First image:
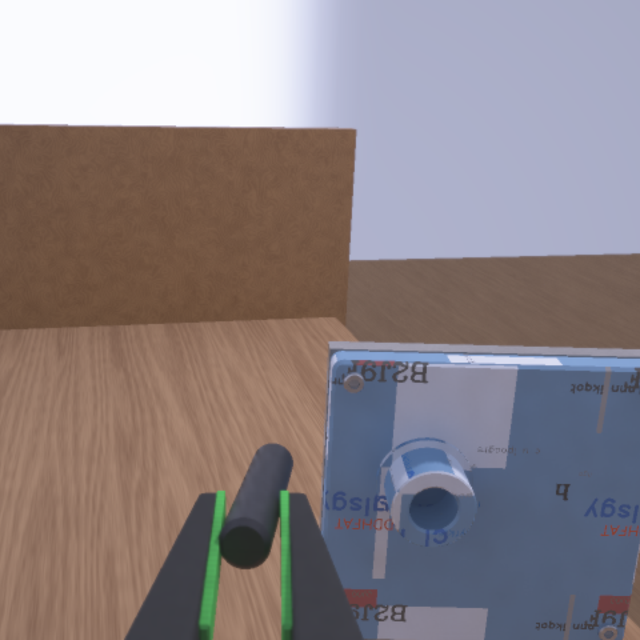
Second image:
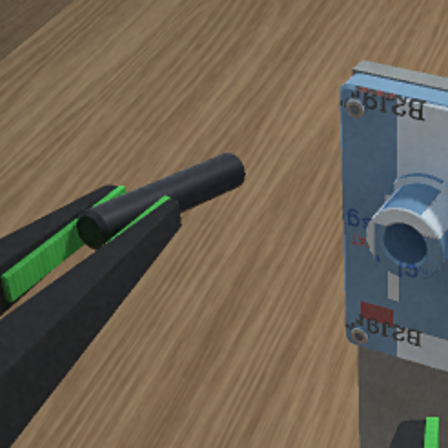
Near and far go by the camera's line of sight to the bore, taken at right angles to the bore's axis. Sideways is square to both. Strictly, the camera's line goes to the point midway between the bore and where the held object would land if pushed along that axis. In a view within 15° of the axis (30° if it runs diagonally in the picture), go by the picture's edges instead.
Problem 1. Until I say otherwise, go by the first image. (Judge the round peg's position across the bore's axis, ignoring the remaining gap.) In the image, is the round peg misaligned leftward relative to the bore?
Yes
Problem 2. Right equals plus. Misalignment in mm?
-34.2 mm
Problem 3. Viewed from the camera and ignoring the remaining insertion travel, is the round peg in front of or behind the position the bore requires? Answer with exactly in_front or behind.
in_front
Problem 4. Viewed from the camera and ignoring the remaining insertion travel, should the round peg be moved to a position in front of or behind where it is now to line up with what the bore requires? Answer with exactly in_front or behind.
behind
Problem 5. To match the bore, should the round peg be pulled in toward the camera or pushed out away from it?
Pushed out
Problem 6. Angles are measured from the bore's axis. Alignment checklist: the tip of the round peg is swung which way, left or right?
right
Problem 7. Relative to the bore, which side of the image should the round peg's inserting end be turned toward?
Left
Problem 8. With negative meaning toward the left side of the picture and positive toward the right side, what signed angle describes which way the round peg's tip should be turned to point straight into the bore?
-4°
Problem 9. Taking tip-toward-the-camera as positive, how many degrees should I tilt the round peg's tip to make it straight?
11 degrees
